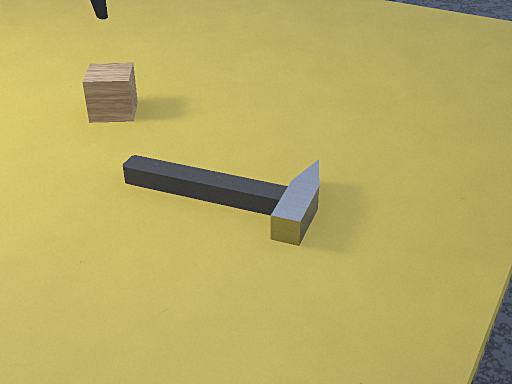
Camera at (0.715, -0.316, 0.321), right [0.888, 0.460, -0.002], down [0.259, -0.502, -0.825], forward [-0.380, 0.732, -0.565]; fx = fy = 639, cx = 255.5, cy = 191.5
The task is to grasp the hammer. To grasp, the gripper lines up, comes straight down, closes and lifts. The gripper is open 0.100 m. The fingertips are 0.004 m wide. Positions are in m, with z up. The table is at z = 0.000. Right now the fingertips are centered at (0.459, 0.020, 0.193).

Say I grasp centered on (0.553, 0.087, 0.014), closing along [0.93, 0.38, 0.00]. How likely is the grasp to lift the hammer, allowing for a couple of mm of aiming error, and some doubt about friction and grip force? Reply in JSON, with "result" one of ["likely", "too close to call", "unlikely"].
{"result": "likely"}
